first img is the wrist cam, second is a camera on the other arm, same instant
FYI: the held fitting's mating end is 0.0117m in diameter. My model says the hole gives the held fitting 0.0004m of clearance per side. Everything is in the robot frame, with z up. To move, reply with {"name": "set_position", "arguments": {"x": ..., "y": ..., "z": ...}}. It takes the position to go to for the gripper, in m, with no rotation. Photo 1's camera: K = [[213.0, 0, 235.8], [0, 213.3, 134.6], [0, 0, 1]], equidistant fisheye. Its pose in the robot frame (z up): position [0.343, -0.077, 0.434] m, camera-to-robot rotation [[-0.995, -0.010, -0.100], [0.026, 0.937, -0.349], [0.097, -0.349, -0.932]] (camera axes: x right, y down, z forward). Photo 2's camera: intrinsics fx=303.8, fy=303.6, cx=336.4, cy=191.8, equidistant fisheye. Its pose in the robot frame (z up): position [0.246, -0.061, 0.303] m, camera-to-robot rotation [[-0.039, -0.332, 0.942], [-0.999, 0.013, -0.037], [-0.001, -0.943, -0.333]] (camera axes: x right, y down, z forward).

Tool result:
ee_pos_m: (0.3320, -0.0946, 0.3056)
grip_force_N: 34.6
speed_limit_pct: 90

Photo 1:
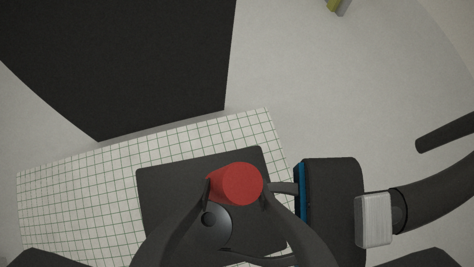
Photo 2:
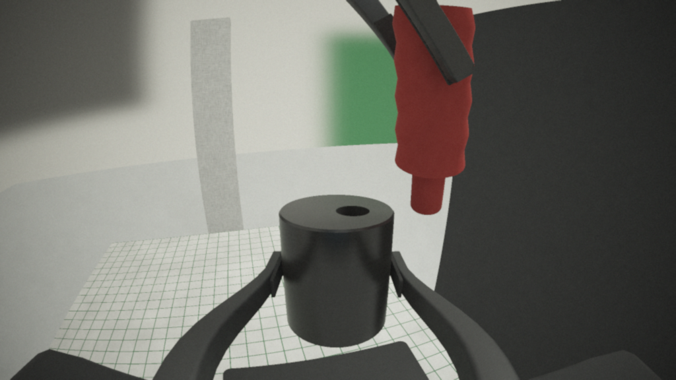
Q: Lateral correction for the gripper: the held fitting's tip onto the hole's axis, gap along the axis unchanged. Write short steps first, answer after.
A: Now at (0.3320, -0.0946, 0.3056)
Move by (0.0049, 0.0263, -0.0003)
x: 0.3320 + 0.0049 = 0.3369
y: -0.0946 + 0.0263 = -0.0683
z: 0.3056 - 0.0003 = 0.3053
Answer: {"name": "set_position", "arguments": {"x": 0.3369, "y": -0.0683, "z": 0.3053}}
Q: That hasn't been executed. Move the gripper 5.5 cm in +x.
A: {"name": "set_position", "arguments": {"x": 0.3870, "y": -0.0946, "z": 0.3056}}
